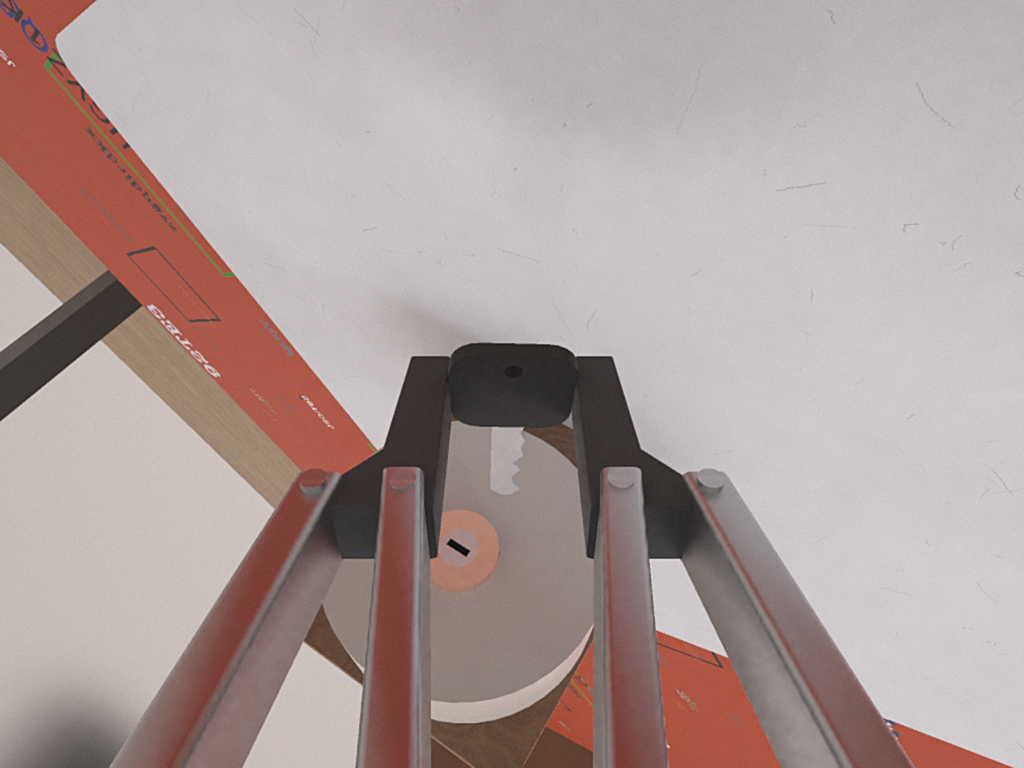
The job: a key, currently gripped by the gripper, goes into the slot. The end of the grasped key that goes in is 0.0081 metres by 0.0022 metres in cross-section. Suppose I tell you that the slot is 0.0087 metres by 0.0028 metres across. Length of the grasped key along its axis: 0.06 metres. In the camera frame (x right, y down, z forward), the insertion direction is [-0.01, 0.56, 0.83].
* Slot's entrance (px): (458, 547)
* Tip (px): (505, 490)
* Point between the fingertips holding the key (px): (511, 381)
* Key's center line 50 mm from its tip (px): (512, 379)
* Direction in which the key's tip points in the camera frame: [-0.04, 0.58, 0.81]
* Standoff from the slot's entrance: 68.7 mm
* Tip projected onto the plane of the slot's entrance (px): (504, 576)
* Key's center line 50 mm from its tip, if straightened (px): (506, 385)

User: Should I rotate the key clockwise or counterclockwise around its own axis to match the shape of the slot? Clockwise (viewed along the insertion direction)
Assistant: Clockwise

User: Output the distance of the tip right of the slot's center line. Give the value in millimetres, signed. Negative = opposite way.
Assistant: 15.4

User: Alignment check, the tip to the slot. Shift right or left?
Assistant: Left

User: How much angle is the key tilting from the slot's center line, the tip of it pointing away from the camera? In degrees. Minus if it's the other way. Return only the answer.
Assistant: -1.7

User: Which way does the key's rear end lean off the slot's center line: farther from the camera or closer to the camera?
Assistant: Farther

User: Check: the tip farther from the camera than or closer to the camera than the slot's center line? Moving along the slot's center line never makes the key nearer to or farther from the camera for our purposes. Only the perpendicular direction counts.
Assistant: Closer

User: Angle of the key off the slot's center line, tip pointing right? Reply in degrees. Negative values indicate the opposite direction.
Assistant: -1.5
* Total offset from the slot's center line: 19.3 mm
